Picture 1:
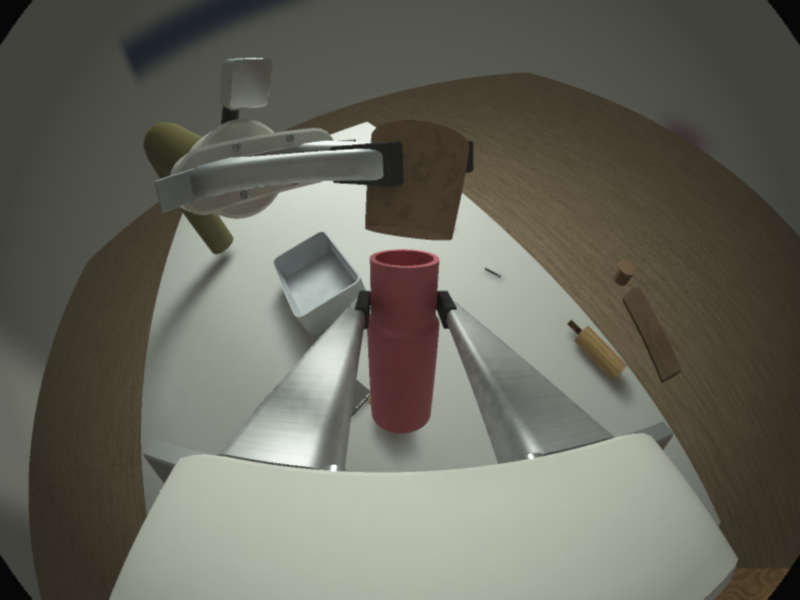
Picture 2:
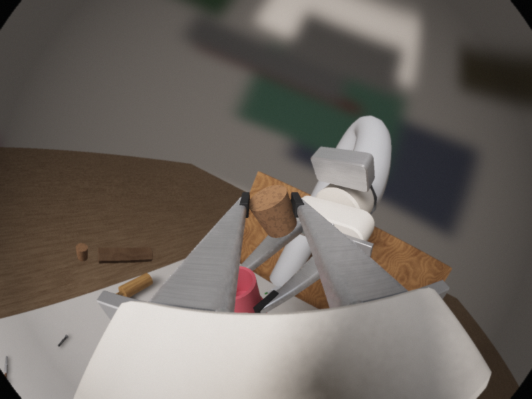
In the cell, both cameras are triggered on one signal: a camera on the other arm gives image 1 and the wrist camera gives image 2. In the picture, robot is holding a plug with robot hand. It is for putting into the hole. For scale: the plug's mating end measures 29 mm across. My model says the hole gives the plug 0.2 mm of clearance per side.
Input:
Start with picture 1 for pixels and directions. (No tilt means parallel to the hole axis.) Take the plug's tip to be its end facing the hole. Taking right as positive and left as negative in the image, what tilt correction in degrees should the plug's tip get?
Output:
6°

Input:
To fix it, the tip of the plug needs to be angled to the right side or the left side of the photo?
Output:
It needs to be angled to the right side.

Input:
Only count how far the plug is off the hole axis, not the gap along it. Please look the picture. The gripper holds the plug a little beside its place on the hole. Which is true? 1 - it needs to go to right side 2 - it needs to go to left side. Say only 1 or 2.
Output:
2

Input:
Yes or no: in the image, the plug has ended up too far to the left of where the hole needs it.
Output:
No

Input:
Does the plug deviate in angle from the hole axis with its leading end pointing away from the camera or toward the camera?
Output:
Toward

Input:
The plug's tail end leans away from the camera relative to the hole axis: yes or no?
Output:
Yes

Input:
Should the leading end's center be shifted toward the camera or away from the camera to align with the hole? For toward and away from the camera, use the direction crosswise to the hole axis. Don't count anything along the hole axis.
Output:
Away

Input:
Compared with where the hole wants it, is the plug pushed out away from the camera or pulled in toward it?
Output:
Pulled in
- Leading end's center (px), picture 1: [408, 233]
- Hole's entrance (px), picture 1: [404, 257]
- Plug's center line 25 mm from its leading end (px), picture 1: [418, 155]
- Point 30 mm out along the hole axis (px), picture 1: [405, 196]
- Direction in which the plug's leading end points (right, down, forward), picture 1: [-0.12, 0.99, 0.12]
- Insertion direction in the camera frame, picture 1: [-0.01, 0.92, 0.40]
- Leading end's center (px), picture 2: [281, 225]
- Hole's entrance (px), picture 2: [233, 281]
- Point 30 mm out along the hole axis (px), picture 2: [222, 251]
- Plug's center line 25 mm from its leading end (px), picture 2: [269, 202]
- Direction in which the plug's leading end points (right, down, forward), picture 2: [0.40, 0.78, 0.48]
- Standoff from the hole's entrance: 22 mm
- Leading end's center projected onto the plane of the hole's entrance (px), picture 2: [283, 246]
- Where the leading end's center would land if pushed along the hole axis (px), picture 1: [406, 301]
